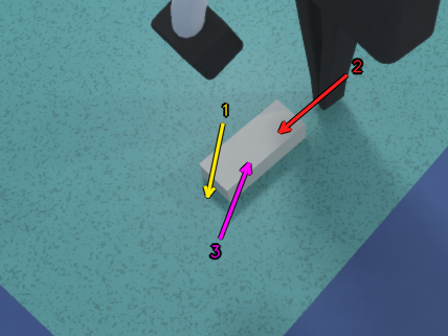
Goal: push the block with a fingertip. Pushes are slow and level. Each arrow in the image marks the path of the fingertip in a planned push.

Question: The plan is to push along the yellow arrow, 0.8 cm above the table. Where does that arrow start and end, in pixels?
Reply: From (222, 124) to (207, 196)

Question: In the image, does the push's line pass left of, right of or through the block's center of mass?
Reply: Left of it

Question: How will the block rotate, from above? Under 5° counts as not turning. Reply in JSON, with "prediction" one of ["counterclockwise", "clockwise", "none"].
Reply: {"prediction": "counterclockwise"}
